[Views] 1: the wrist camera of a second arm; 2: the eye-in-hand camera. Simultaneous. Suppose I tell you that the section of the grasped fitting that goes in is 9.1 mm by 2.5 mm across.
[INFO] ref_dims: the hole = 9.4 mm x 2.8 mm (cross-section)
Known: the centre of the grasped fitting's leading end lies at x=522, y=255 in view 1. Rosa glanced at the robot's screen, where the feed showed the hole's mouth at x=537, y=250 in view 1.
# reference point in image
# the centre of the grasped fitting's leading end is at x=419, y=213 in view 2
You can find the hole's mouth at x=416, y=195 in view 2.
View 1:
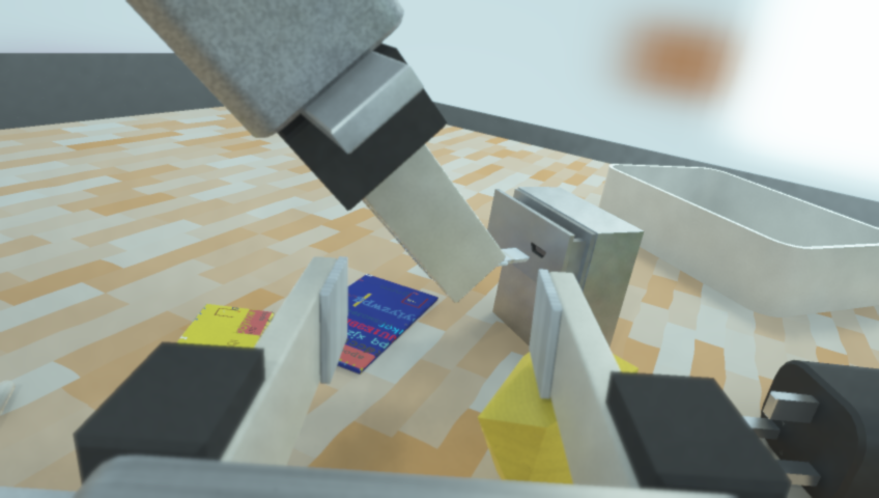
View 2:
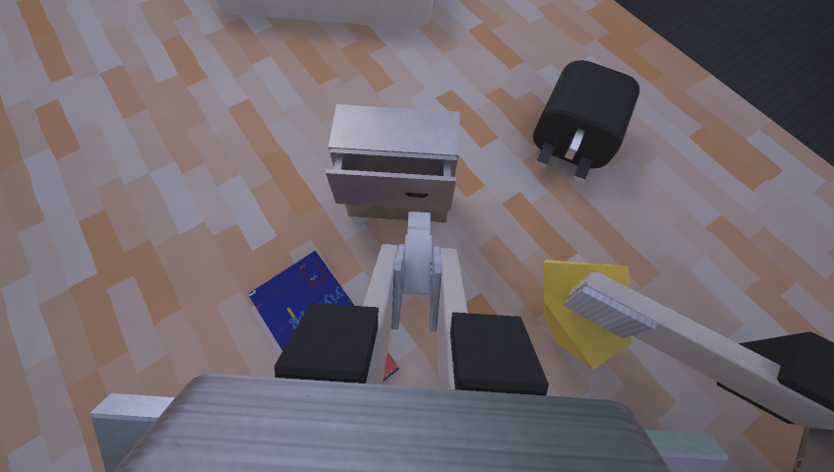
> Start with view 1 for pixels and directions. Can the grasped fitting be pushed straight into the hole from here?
No. Tilt the grasped fitting's back end 2.4 deg toward the top of the picture, pivoting on its leading end. Shift the grasped fitting 1 mm toward the top of the picture and 1 mm to the far side. Then push it straight in.
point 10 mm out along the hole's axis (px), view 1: x=516, y=252
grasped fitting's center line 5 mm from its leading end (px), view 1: x=511, y=256
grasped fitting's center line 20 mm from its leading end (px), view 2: x=417, y=258
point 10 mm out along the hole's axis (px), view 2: x=414, y=216
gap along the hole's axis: 8 mm
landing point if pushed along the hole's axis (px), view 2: x=420, y=196
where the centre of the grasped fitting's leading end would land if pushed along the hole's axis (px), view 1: x=540, y=254

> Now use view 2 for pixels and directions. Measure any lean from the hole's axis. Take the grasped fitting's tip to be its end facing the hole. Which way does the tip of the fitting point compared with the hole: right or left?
Left
